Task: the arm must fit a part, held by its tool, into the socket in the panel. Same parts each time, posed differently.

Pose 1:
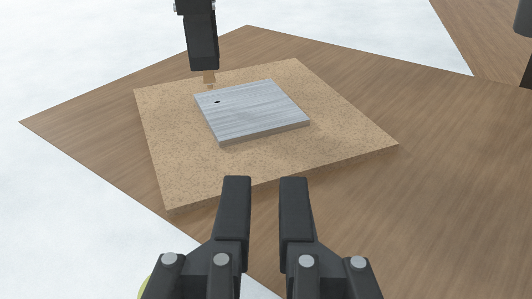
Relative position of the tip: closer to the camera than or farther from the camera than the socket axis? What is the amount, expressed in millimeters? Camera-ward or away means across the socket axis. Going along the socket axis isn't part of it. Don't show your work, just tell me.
0.8 mm closer
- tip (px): [210, 88]
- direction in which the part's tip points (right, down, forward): [0.03, 0.81, 0.58]

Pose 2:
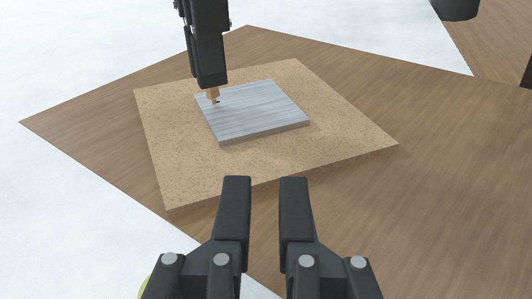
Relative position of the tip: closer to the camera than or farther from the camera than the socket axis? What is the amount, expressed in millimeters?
3.9 mm closer
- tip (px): [214, 103]
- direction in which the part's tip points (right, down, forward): [0.07, 0.81, 0.58]

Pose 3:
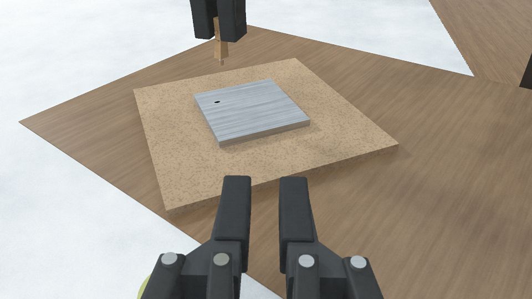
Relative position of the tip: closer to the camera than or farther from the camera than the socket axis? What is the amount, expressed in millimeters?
7.1 mm closer
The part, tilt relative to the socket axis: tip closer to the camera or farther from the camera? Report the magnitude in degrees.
2 deg closer
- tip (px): [221, 65]
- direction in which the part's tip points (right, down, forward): [-0.05, 0.84, 0.55]

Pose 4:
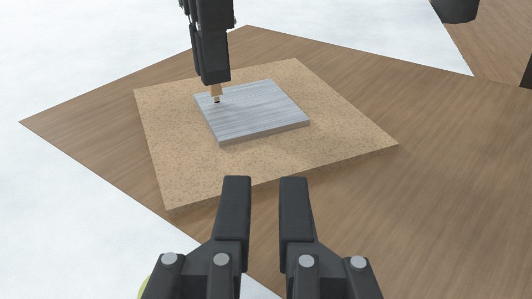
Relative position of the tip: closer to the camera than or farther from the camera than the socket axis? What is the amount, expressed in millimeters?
0.0 mm
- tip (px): [217, 100]
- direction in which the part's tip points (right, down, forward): [0.03, 0.81, 0.58]

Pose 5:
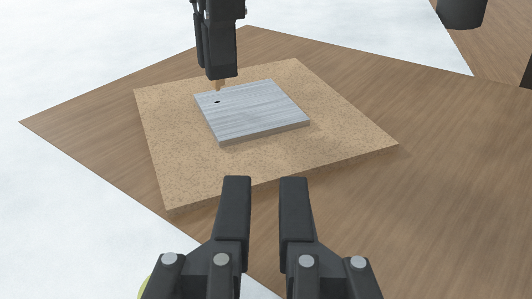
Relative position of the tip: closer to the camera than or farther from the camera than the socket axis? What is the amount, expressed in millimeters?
4.2 mm closer
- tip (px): [217, 90]
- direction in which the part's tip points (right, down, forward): [-0.09, 0.60, 0.79]

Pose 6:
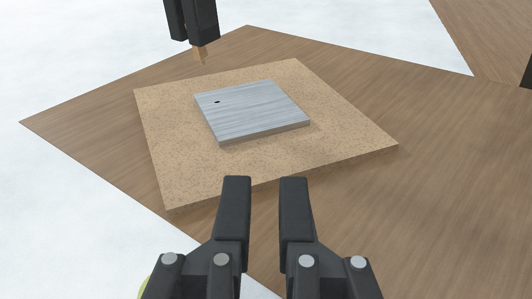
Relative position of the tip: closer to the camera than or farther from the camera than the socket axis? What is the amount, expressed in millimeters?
1.2 mm closer
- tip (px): [203, 64]
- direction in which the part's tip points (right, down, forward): [0.12, 0.70, 0.71]

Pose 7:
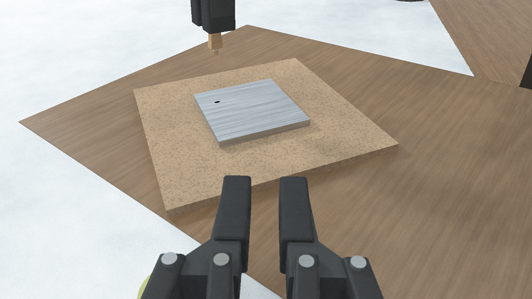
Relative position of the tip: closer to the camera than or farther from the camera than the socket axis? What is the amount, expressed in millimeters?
0.5 mm closer
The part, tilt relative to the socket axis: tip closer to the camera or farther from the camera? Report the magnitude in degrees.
0 deg
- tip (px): [216, 55]
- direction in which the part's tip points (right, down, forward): [-0.02, 0.81, 0.58]

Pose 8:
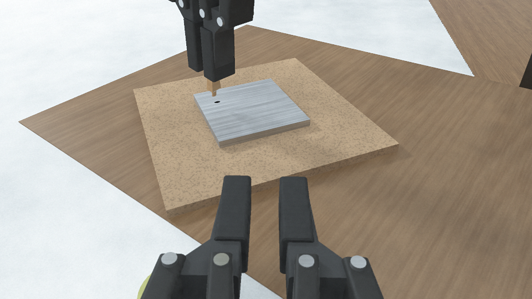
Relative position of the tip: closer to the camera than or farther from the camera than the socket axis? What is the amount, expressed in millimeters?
6.5 mm closer
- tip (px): [214, 95]
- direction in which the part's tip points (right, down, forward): [-0.03, 0.77, 0.64]
